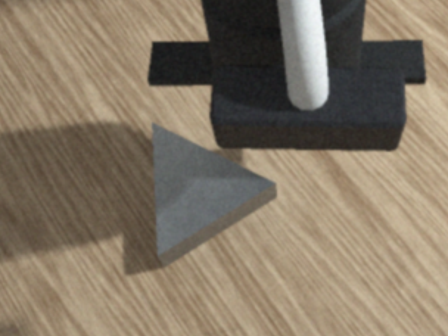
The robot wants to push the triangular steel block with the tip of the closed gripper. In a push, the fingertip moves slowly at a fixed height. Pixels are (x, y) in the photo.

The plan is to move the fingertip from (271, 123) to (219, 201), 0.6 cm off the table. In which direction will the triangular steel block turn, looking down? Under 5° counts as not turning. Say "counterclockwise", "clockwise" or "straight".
clockwise
